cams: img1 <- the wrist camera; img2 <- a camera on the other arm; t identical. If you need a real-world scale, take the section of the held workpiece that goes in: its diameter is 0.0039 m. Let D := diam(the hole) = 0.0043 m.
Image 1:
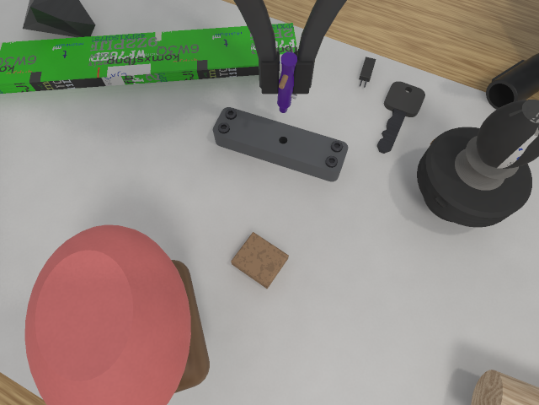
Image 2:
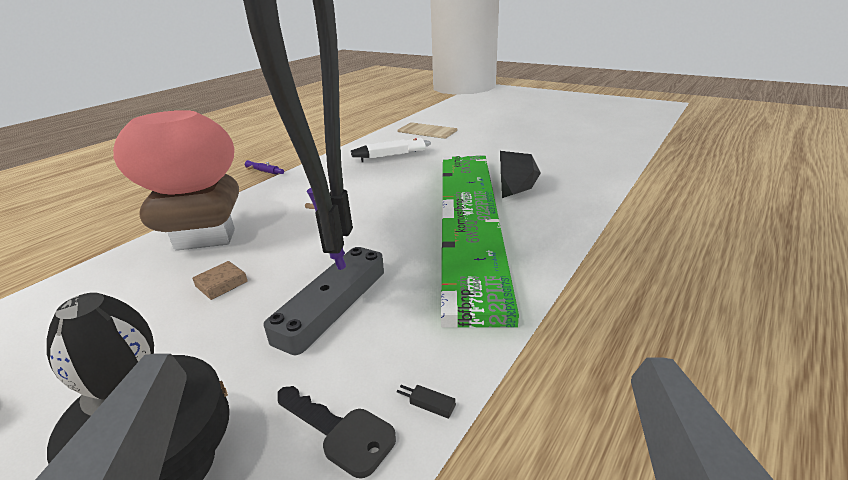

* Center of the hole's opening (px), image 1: (283, 140)
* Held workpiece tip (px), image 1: (283, 109)
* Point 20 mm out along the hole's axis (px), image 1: (284, 114)
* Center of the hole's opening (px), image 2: (324, 287)
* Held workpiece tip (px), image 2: (341, 267)
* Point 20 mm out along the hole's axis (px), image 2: (317, 249)
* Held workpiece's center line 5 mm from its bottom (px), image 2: (338, 257)
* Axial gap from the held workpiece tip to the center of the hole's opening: 11.5 mm
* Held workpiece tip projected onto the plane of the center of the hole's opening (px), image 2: (345, 288)
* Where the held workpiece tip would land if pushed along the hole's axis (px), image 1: (282, 124)

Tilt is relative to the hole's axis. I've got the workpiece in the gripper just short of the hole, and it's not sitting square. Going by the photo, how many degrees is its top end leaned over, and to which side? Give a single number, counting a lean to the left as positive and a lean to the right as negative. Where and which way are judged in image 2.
8°

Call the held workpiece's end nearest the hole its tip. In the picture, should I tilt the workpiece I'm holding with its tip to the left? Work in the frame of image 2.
Yes

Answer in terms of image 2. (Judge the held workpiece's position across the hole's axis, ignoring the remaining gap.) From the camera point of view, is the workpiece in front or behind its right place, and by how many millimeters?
In front, 3.5 mm

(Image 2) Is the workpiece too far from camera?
No
